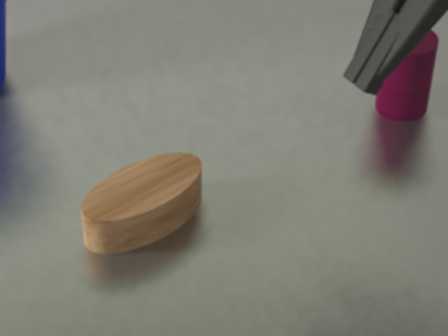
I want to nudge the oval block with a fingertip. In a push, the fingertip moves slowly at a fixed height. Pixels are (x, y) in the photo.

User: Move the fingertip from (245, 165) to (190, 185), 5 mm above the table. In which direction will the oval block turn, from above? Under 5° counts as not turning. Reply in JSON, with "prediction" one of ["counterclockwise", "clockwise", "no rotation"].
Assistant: {"prediction": "no rotation"}
